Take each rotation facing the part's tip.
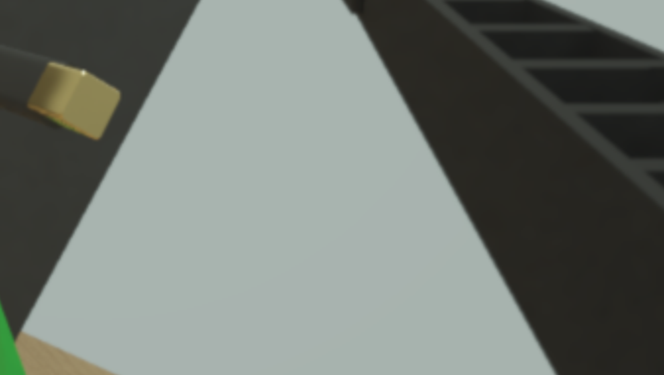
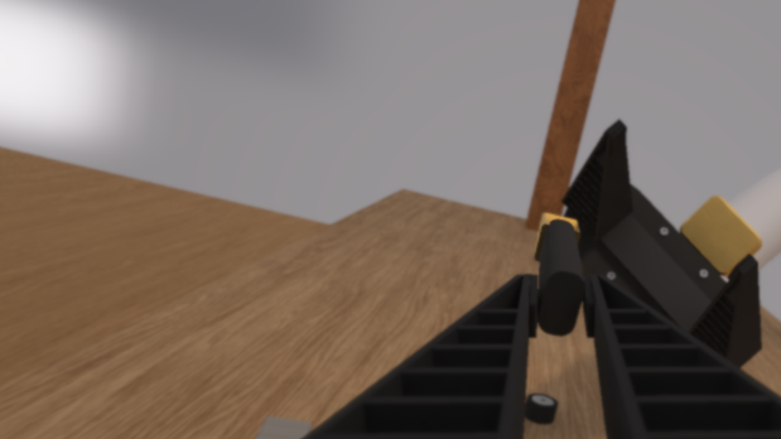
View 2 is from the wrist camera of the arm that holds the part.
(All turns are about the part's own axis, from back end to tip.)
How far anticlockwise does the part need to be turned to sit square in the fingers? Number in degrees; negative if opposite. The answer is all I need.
-14
